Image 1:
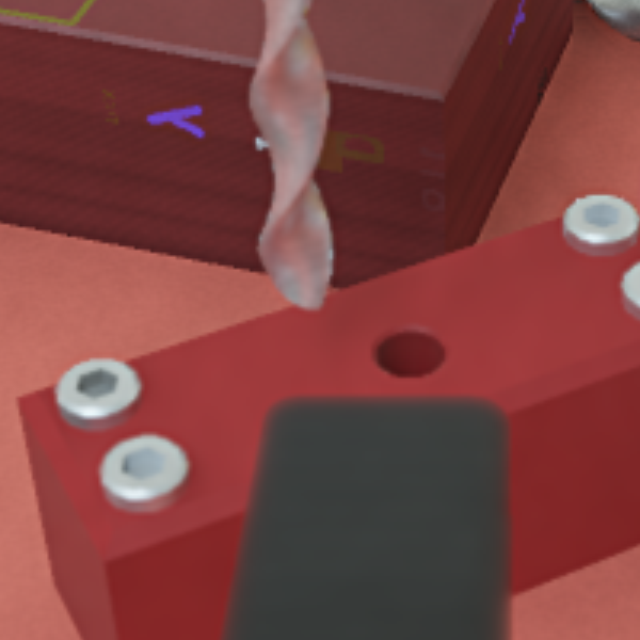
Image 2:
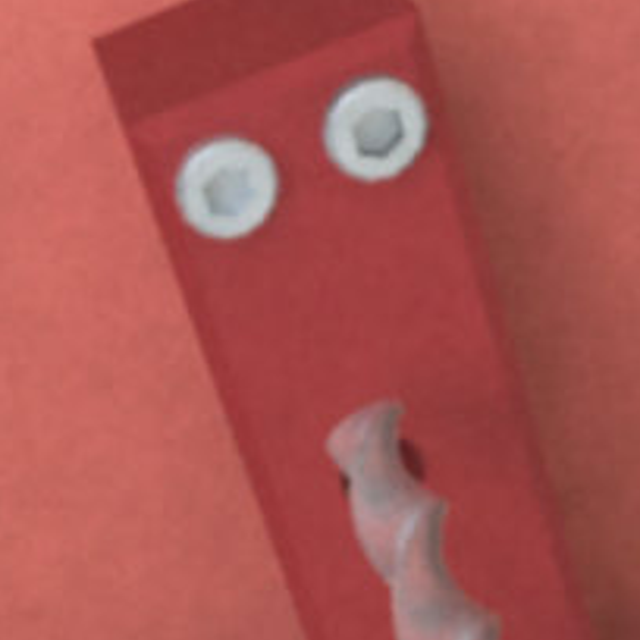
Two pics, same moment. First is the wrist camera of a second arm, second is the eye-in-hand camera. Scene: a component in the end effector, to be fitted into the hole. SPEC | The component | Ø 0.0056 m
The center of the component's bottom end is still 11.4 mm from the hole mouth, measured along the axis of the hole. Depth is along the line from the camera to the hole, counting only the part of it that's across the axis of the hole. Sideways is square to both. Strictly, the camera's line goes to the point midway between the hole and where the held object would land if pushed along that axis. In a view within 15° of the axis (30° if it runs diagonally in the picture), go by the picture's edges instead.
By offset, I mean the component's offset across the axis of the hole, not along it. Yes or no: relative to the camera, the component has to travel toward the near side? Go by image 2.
No
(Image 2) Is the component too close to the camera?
Yes.
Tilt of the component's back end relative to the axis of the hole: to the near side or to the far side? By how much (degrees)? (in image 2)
0.4° to the far side
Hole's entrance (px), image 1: (410, 351)
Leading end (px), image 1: (296, 289)
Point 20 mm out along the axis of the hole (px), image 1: (404, 157)
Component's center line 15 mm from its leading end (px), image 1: (289, 134)
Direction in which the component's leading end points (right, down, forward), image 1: [-0.05, 0.72, 0.69]
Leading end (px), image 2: (364, 426)
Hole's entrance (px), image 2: (384, 476)
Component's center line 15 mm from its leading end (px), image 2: (409, 534)
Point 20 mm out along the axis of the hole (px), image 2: (449, 609)
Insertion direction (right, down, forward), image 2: [-0.02, -0.53, 0.85]
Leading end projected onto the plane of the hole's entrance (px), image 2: (331, 359)
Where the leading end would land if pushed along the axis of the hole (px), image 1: (304, 396)
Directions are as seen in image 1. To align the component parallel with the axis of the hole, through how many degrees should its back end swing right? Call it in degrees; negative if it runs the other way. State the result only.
-1.3
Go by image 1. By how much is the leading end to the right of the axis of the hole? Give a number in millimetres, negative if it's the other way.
-9
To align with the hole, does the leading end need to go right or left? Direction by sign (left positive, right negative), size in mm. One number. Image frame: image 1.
-9
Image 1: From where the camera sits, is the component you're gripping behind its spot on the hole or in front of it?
In front
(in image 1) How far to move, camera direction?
5 mm away from the camera.
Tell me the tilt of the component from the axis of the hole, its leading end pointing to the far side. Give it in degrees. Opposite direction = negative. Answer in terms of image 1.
+1.3
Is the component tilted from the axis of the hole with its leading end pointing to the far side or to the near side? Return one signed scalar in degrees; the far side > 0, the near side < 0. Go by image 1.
+1.3
